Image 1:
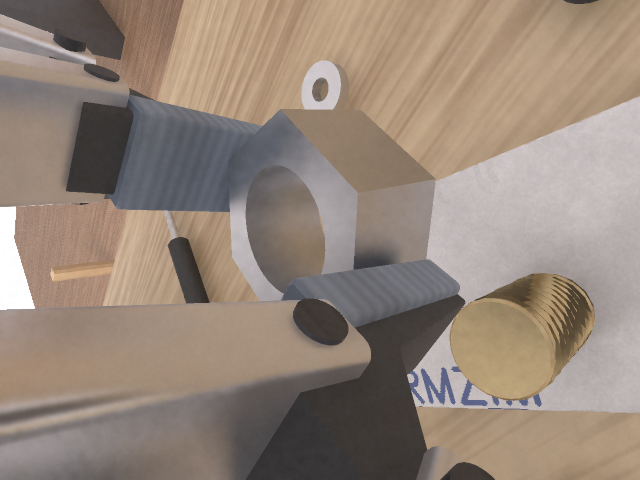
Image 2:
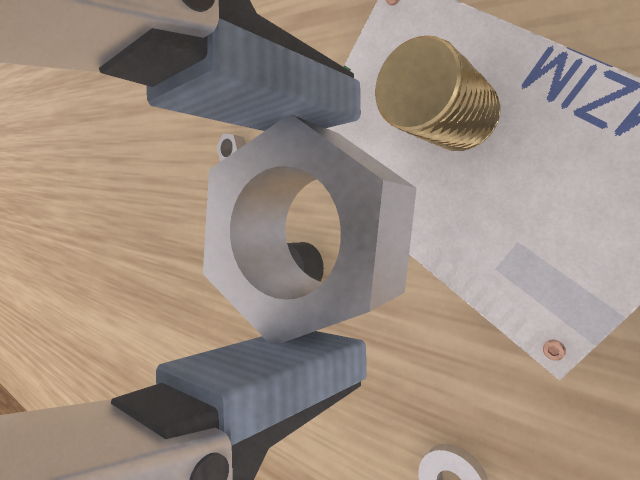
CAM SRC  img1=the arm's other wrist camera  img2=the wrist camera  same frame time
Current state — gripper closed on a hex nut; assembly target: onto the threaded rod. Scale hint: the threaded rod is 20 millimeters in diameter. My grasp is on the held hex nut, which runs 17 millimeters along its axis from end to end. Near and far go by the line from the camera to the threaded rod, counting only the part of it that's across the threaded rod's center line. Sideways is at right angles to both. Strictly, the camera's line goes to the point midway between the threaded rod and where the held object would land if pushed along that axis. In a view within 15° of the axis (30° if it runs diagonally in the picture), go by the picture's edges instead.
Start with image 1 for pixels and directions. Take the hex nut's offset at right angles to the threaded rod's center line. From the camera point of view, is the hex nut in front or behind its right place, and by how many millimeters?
Behind, 7.8 mm
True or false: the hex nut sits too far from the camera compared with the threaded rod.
True
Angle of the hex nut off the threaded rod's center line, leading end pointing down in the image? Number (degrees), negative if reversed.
-4
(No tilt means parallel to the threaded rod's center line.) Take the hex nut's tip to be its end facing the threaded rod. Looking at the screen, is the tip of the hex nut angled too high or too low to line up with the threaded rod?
Too high
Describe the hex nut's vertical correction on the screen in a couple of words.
Move it down
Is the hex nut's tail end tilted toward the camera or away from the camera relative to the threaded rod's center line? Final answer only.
Away
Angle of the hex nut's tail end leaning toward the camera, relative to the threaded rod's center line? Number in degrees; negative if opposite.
-7
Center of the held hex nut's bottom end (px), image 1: (355, 215)
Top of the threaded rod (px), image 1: (496, 349)
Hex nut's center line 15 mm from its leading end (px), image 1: (290, 230)
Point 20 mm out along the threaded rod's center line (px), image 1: (445, 387)
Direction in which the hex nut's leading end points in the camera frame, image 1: [0.75, -0.20, 0.63]
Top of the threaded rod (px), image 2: (414, 82)
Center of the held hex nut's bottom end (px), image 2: (330, 230)
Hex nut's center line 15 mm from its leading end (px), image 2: (287, 232)
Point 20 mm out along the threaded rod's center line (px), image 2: (365, 50)
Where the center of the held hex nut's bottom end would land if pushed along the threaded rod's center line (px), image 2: (373, 229)
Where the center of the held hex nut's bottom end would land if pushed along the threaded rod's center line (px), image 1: (405, 211)
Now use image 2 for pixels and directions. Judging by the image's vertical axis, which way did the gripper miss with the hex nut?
Down
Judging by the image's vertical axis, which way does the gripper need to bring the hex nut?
Up
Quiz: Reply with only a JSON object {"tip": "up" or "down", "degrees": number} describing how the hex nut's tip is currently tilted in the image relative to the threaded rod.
{"tip": "down", "degrees": 2}
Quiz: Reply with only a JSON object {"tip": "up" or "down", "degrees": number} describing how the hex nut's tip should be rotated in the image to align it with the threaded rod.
{"tip": "up", "degrees": 2}
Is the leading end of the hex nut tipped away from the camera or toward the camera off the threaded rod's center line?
Away
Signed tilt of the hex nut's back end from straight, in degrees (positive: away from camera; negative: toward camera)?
-8°
